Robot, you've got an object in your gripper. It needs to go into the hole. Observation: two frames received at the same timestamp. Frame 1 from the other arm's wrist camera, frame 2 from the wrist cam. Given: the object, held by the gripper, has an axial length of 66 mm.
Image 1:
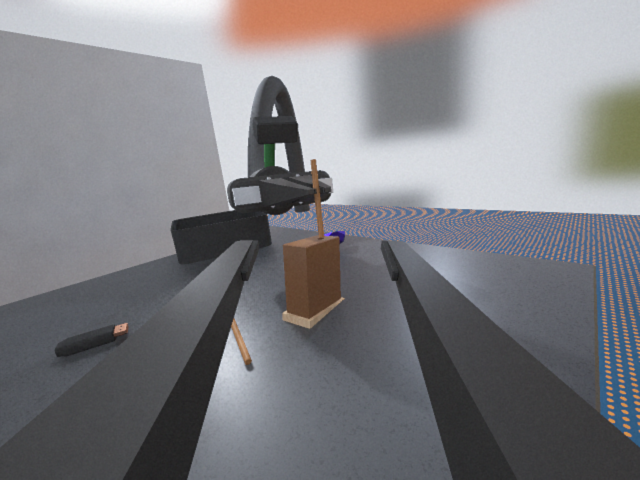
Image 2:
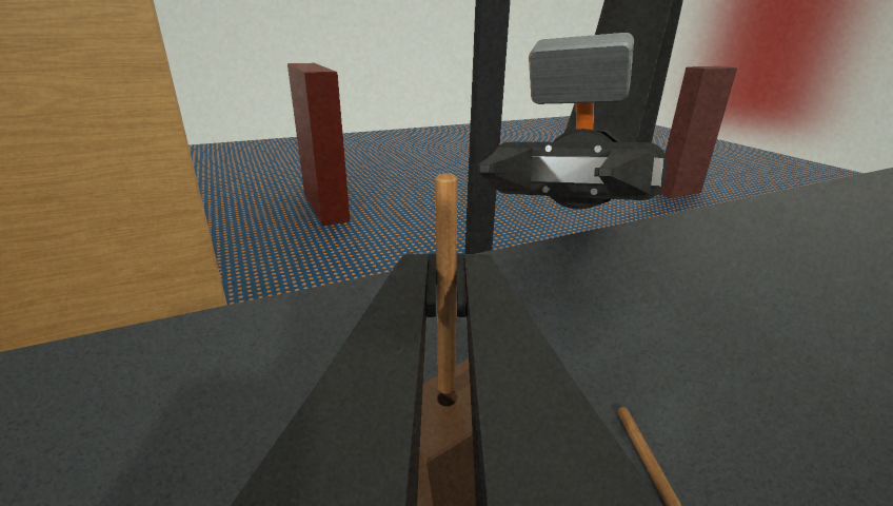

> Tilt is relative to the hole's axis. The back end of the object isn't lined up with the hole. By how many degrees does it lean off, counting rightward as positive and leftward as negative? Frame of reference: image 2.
+4.4°
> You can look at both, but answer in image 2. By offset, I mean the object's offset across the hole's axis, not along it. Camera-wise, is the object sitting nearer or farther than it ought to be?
farther
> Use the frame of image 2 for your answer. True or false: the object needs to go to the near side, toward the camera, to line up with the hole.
True
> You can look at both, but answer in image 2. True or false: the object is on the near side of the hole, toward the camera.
False
